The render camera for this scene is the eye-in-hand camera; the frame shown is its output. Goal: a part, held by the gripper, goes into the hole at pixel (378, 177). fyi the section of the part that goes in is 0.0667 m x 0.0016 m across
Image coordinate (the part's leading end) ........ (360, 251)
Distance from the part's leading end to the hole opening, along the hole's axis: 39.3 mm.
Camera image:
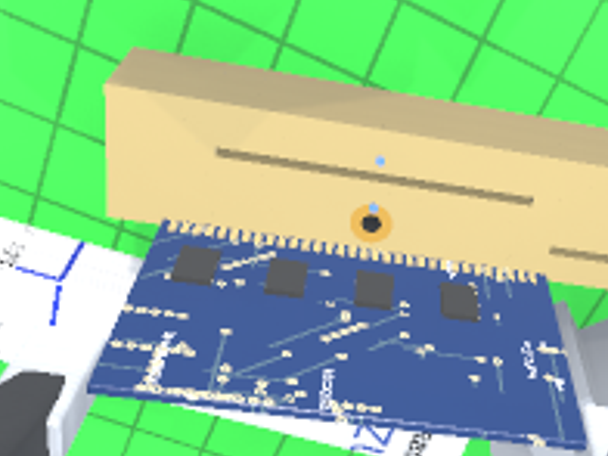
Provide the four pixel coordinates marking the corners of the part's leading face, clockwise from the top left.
(171, 219), (539, 273), (537, 280), (170, 227)
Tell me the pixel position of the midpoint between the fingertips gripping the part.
(349, 389)
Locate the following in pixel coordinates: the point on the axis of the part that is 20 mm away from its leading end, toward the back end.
(355, 310)
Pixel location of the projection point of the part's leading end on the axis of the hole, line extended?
(373, 268)
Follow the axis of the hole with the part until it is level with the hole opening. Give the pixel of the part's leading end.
(366, 162)
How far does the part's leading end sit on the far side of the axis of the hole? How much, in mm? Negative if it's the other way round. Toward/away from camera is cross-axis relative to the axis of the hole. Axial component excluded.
-3
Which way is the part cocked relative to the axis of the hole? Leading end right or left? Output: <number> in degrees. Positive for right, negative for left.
0
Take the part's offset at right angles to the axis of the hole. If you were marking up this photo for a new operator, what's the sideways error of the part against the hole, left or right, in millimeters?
Left, 3 mm
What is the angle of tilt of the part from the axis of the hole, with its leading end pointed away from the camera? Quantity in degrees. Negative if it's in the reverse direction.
0
